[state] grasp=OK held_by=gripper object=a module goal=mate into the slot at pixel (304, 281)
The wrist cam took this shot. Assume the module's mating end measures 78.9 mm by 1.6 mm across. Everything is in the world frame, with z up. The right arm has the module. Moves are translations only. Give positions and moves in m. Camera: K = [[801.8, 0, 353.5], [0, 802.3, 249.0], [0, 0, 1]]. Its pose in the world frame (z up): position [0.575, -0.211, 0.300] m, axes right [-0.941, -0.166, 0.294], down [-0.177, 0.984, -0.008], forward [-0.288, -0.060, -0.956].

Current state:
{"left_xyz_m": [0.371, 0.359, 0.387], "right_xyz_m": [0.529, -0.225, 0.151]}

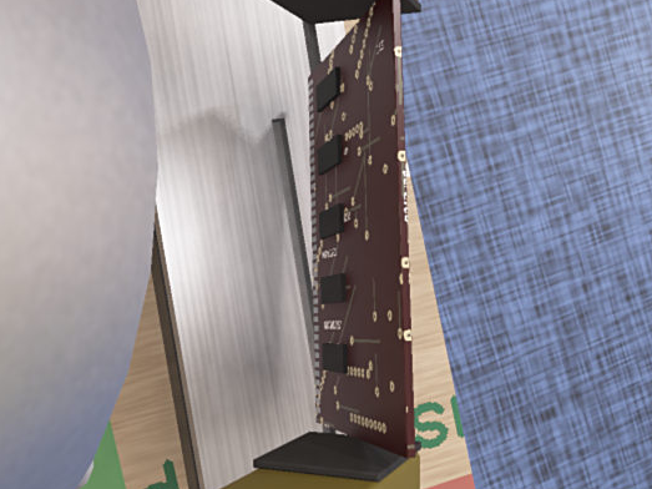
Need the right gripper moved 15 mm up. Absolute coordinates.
[0.529, -0.225, 0.166]
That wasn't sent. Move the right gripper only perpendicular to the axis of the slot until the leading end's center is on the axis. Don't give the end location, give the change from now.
[-0.002, 0.008, 0.000]
